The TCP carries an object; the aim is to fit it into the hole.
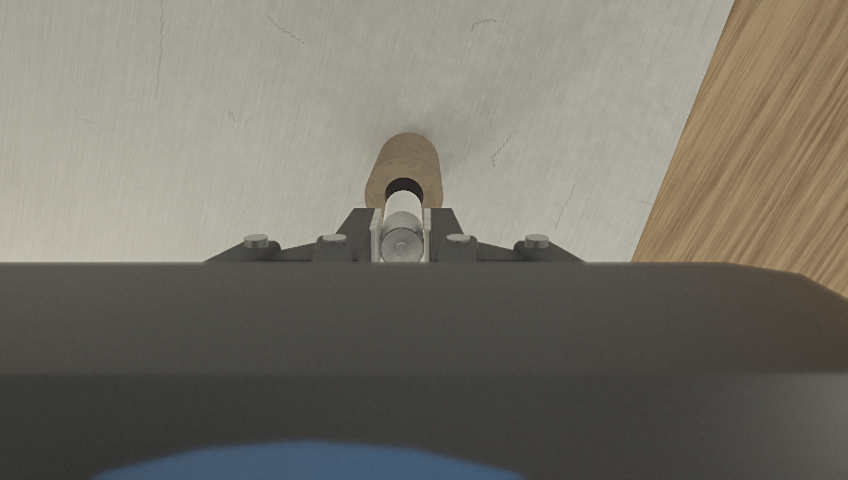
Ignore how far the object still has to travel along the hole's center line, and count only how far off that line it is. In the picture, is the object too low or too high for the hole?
It's too low in the picture.

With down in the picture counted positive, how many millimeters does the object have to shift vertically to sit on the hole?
-2 mm
